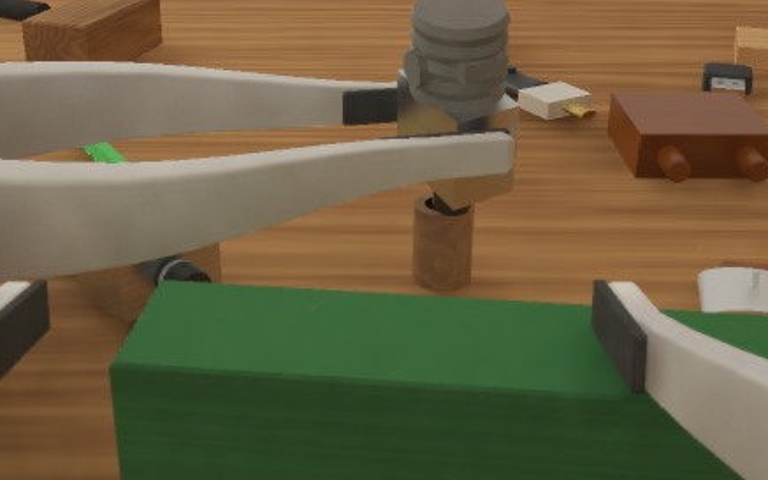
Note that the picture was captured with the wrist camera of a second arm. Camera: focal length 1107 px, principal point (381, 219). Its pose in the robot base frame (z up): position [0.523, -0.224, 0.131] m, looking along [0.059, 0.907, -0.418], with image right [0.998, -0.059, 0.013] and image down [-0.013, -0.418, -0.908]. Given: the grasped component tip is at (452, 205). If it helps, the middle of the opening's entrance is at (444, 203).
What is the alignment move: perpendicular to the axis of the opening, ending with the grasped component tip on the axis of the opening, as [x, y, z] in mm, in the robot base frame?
[-1.5, 3.4, 0.0]
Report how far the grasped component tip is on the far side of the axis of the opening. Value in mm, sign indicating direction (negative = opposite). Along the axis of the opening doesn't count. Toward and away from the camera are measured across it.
-3.2
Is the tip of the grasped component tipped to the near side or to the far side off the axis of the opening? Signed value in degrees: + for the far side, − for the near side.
+12
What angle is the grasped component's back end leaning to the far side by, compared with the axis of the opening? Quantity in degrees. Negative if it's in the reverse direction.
-12
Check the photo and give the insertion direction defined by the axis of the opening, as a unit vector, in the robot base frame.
[0.00, 0.00, -1.00]
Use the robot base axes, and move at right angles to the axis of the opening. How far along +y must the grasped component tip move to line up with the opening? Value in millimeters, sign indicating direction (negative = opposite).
+3.4
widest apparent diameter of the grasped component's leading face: 37 px
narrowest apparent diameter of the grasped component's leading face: 22 px
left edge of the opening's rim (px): (424, 202)
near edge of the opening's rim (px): (443, 211)
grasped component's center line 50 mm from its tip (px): (460, 15)
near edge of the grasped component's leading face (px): (451, 216)
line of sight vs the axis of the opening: 66°
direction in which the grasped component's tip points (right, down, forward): [0.00, 0.80, 0.60]
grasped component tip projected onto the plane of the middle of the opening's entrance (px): (451, 209)
